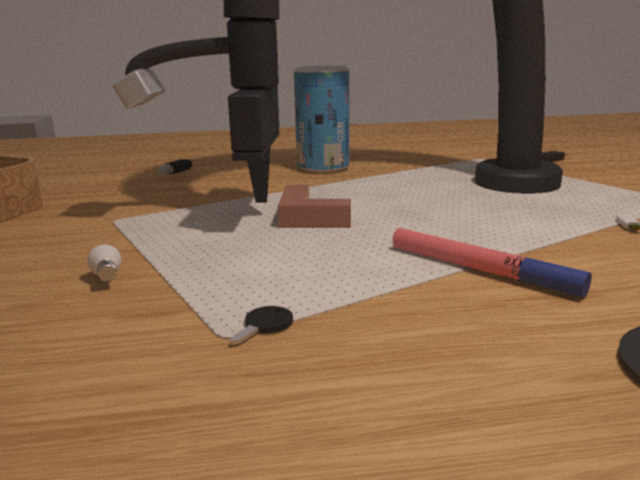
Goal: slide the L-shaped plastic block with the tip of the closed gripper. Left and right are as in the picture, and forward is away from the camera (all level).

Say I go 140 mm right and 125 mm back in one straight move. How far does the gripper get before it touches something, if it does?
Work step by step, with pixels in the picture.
Path of the gripper's tip: [261, 201] to [440, 245]
Height above the table: 13 mm to 13 mm
After 19 mm, a finger hits the L-shaped plastic block at [281, 197].
Answer: About 19 mm
